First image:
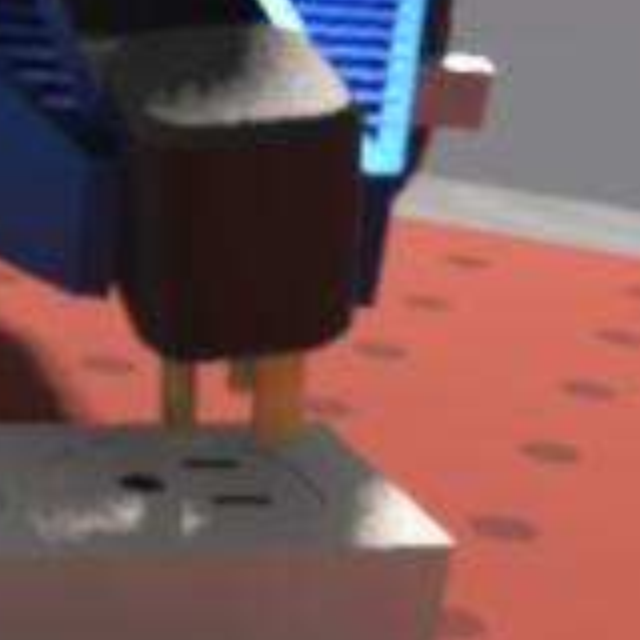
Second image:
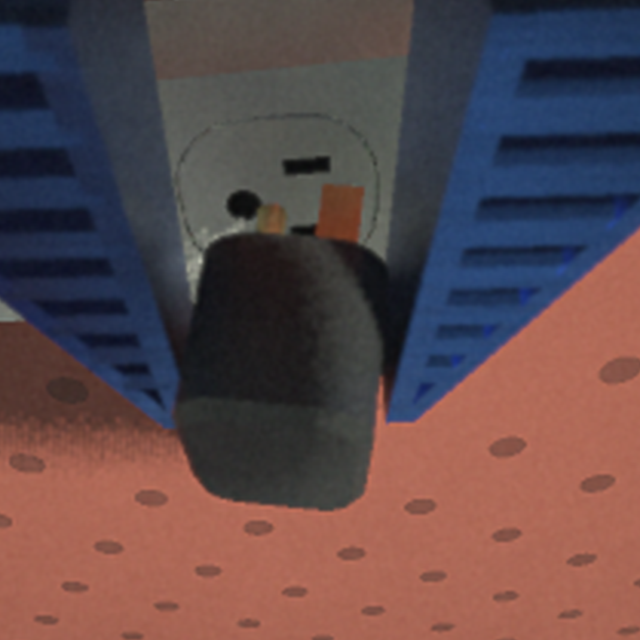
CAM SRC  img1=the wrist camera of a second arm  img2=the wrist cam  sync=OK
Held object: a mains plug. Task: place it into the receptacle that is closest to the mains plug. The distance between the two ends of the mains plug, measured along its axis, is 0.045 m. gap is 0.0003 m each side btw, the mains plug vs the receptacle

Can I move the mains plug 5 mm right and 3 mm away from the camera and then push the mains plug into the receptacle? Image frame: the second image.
Not yet. That move goes the wrong way. Tilt the mains plug's tail end 8 deg right and 10 deg towards the camera, pivoting on its leading end. Roll it 4 deg counterclockwise, as seen from its tail end. Shift the mains plug 5 mm left and 3 mm away from the camera. Then slide it straight in.
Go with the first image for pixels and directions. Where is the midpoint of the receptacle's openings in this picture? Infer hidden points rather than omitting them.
(186, 482)
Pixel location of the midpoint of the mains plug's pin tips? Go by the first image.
(224, 419)
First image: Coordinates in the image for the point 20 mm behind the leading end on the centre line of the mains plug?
(226, 273)
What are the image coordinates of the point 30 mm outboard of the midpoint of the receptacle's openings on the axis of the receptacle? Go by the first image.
(211, 245)
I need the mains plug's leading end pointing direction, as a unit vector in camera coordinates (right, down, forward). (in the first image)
[0.01, 0.77, 0.64]
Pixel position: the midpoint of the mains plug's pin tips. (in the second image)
(309, 214)
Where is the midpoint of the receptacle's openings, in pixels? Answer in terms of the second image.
(278, 202)
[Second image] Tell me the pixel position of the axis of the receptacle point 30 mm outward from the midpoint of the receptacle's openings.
(280, 336)
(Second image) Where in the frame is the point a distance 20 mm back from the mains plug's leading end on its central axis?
(294, 320)
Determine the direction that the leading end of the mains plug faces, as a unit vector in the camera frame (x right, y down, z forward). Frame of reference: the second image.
[0.12, -0.93, 0.35]
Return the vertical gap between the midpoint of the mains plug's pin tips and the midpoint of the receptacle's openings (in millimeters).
7
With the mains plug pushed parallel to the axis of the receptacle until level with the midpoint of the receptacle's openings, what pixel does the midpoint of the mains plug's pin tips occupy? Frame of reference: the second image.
(308, 185)
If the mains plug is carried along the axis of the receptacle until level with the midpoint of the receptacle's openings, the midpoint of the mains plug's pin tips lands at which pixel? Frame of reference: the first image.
(218, 473)
